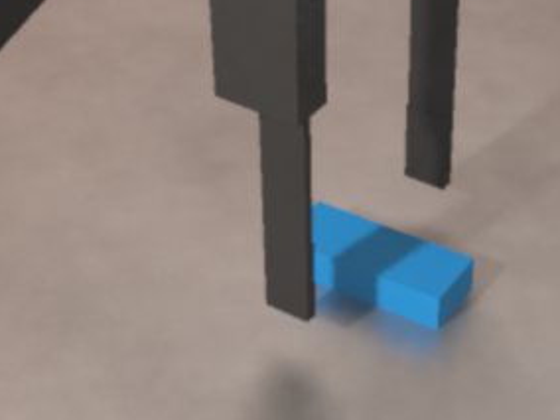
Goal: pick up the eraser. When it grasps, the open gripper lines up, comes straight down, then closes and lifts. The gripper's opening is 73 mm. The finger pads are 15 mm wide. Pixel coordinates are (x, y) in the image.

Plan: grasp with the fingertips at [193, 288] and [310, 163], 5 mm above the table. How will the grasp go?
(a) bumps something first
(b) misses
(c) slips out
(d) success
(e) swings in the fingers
b
